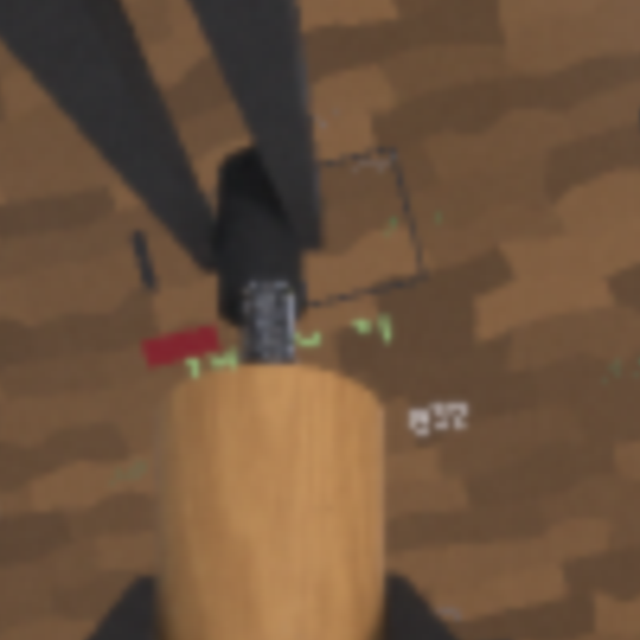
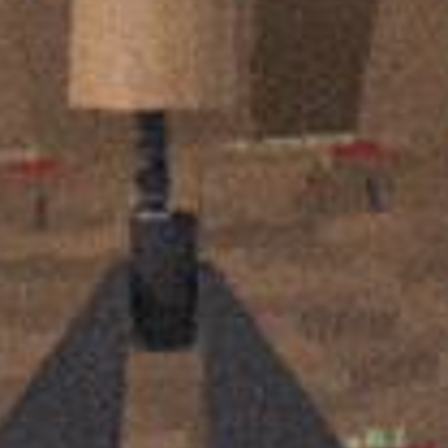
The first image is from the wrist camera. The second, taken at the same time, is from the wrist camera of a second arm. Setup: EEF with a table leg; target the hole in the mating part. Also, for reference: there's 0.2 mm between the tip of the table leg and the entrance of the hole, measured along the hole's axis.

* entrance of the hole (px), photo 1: [261, 308]
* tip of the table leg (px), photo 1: [267, 294]
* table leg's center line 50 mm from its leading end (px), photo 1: [270, 625]
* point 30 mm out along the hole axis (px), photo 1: [262, 495]
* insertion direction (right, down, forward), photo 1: [0.00, -0.85, 0.53]
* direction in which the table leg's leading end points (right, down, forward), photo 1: [0.00, -0.85, 0.53]
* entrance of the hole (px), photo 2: [163, 213]
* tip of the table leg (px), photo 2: [152, 215]
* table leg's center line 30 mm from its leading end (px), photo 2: [152, 54]
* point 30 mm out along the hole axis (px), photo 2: [163, 55]
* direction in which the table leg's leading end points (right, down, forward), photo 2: [0.00, 1.00, 0.00]
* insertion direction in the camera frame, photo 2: [0.00, 1.00, 0.00]
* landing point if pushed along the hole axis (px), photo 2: [152, 216]
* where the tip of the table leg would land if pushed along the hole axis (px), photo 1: [267, 294]
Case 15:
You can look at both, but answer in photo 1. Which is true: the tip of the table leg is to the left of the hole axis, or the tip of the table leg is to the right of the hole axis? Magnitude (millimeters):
right, 1 mm
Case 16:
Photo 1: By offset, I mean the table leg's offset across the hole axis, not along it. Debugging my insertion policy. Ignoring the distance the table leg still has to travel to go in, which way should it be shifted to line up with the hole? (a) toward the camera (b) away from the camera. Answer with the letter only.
b
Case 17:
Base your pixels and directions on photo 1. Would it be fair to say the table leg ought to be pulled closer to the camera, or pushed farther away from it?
pushed
